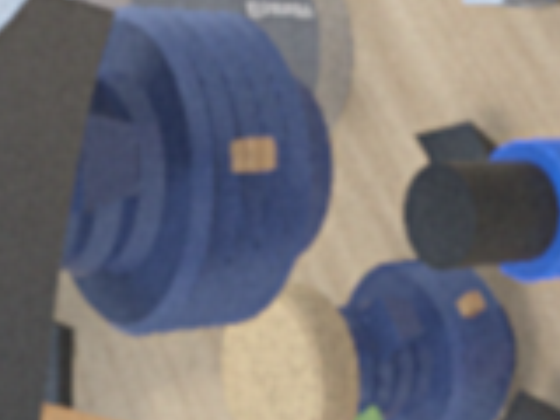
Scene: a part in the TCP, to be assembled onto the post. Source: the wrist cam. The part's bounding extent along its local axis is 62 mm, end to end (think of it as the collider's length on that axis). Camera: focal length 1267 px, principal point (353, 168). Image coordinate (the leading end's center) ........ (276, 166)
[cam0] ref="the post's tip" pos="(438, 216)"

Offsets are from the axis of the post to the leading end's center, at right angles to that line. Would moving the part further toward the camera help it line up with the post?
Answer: Yes
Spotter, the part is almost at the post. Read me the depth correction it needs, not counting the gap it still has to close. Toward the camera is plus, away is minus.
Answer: +11.3 mm
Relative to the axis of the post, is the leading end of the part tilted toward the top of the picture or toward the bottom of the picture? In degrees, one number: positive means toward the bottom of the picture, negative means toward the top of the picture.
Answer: 0
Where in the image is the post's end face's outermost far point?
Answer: (402, 217)
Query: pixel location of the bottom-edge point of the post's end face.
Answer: (440, 271)
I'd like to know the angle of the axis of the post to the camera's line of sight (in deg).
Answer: 48 deg
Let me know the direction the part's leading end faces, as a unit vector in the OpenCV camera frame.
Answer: [0.79, -0.03, 0.62]
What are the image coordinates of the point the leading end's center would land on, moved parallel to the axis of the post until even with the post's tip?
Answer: (386, 163)
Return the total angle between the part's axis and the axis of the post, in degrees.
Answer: 0 deg
